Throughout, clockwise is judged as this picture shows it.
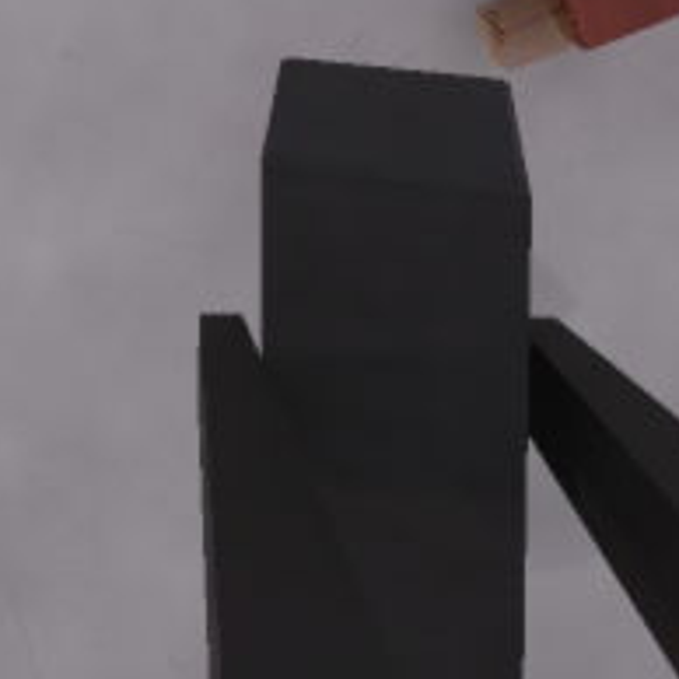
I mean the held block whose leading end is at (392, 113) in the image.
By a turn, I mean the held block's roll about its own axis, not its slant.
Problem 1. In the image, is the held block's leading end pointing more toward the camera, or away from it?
Toward

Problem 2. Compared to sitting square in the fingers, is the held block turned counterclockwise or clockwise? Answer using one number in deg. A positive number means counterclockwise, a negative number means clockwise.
-17.8
